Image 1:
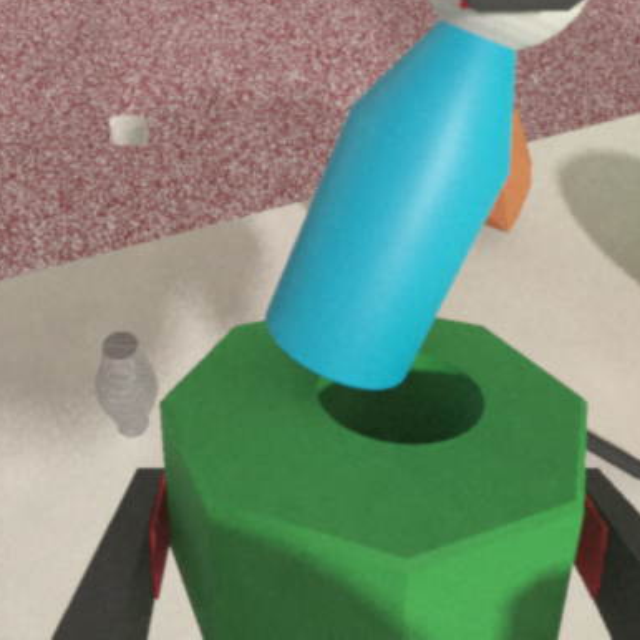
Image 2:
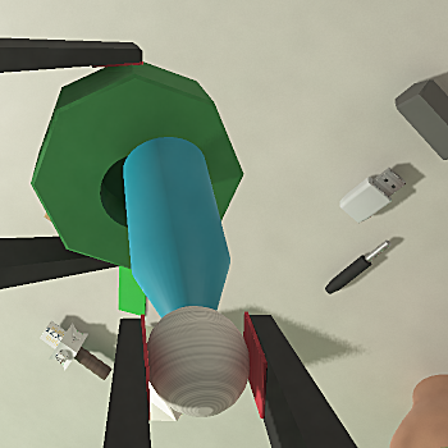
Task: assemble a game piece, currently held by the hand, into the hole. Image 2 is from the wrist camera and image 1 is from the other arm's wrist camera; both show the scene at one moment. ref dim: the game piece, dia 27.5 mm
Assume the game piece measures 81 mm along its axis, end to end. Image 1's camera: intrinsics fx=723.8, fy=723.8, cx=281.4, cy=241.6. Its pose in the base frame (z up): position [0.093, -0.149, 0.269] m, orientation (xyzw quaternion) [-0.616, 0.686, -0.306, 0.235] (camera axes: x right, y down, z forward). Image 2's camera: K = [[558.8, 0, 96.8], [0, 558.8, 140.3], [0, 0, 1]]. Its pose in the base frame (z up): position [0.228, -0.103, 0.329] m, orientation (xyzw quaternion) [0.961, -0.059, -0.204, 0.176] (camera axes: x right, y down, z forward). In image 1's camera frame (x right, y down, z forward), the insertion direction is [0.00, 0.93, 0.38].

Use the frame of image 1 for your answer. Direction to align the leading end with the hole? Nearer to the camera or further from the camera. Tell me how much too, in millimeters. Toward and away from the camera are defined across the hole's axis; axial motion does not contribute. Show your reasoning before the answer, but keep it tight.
Image 1: leading end at [335, 342], hole at [399, 392]
Image 2: leading end at [164, 168], hole at [141, 192]
Let g be the gap along the axis, d the offset away from image 1's camera, and s the offset to the right in image 1
s ≈ -11.8 mm
In image 1 it looks 7.6 mm out along the axis: 0.84 g + 0.55 d + 0.03 s = 7.6
In image 2 it looks 9.1 mm across the axis (right is positive): 0.96 d - 0.3 s = 9.1
Solving: g = 5.7 mm, d = 5.8 mm
=> Nearer, 5.8 mm

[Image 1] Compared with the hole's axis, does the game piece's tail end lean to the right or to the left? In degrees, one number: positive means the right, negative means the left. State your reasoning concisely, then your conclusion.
Leading end at [335, 342]
50 mm back along its center line: [455, 82]
If it were straight, that would be at [344, 61]
The difference has a component of 113.0 px to the right
At about 6.48 px/mm, that's 113.0 / 6.48 = 17.4 mm
Its tail end leans asin(17.4 / 50) = 20° that way, so its leading end points to the left
=> 20
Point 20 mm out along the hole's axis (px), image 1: [406, 289]
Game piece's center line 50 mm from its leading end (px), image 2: [185, 294]
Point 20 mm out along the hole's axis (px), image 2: [146, 217]
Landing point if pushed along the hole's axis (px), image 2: [162, 162]
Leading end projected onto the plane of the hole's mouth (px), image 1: [334, 369]

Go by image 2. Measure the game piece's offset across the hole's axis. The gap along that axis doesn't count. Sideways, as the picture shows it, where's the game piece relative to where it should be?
Too far right
